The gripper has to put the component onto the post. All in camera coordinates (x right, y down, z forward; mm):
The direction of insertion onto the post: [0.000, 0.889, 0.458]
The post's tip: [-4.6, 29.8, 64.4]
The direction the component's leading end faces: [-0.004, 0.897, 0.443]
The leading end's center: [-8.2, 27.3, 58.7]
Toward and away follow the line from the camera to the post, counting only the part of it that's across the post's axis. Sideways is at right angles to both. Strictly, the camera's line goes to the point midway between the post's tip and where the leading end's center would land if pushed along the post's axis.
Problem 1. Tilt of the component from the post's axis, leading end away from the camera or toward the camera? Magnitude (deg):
toward, 1°
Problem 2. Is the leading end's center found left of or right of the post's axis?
left
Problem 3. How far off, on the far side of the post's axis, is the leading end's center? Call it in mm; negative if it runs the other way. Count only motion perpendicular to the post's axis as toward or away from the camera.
-3
